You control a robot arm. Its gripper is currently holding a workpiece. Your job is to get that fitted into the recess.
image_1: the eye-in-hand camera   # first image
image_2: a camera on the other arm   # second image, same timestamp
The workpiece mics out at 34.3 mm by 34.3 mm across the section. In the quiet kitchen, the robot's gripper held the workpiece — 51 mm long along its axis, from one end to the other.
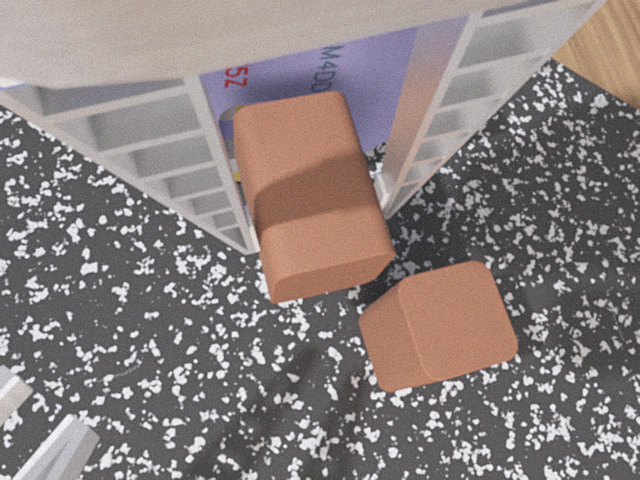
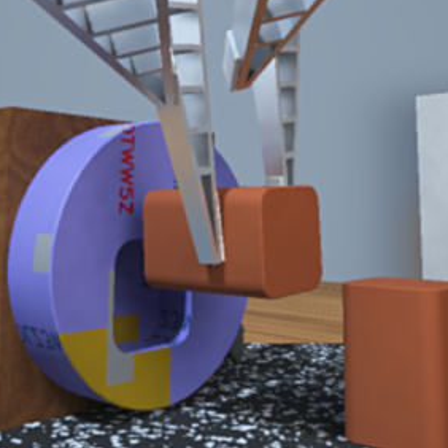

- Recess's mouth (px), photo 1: [274, 130]
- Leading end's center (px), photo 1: [287, 127]
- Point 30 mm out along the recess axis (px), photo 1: [292, 207]
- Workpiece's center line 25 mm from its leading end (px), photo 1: [307, 199]
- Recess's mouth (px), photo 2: [154, 293]
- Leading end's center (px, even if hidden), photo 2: [176, 235]
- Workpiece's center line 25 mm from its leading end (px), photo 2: [229, 237]
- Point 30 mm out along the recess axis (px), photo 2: [214, 301]
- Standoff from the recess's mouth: 11.4 mm
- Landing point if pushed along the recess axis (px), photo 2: [154, 234]
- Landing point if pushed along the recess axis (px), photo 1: [279, 96]
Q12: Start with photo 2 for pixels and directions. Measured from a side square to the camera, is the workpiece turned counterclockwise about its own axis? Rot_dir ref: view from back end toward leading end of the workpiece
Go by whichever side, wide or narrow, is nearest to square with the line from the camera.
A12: Yes
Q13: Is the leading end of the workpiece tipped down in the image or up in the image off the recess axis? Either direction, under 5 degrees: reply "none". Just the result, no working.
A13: none
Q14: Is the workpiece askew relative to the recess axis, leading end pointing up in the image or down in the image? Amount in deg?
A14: 1 degree down
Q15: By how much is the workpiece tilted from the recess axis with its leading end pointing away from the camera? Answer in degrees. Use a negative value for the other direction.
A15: -2
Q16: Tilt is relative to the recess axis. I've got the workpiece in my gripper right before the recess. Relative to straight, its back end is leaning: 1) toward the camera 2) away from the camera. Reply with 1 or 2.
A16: 2
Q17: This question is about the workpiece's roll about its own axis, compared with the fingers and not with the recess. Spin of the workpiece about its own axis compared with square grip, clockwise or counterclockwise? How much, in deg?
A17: 6 degrees clockwise
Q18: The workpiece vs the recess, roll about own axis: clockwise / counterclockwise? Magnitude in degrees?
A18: 3 degrees counterclockwise
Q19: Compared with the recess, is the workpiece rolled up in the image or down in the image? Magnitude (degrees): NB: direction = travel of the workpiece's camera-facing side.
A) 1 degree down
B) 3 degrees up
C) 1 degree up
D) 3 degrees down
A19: D
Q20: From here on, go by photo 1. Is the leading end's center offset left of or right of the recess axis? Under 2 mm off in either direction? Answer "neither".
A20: Right
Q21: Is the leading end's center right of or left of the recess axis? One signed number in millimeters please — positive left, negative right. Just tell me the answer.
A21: -4.5
